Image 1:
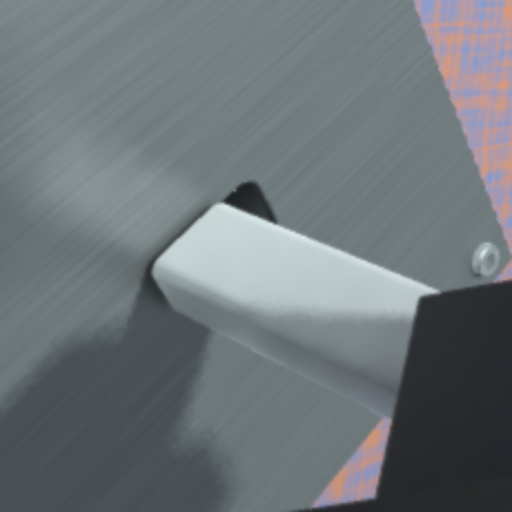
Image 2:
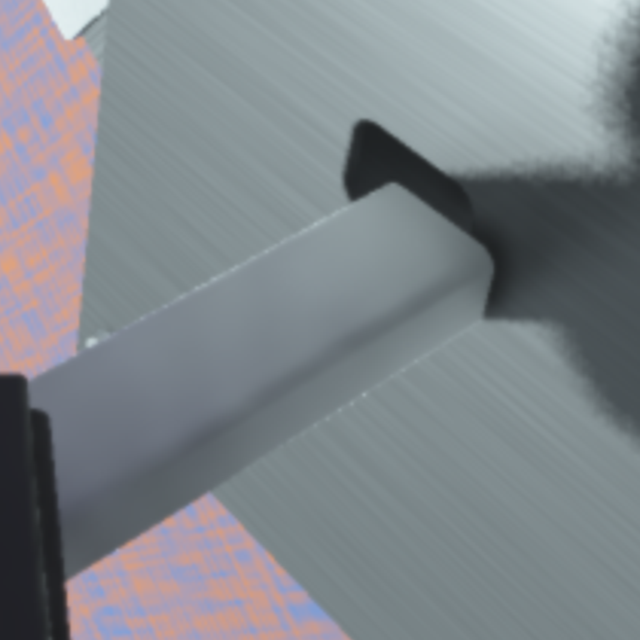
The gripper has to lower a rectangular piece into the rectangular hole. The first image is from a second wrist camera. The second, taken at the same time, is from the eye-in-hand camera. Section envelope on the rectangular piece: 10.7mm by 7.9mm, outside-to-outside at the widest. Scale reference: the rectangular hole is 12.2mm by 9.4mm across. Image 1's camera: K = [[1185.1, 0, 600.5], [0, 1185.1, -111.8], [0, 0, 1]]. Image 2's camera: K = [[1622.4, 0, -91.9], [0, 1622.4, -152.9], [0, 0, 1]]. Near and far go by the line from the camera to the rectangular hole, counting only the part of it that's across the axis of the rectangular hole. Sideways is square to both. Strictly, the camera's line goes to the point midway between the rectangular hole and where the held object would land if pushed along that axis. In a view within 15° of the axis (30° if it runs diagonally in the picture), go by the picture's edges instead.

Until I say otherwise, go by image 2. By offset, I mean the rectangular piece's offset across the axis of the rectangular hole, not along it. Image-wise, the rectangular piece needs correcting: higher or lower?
Higher
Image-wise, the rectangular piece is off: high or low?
Low
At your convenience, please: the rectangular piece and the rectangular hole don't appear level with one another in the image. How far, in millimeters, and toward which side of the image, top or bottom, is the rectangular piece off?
Toward the bottom, 4.5 mm
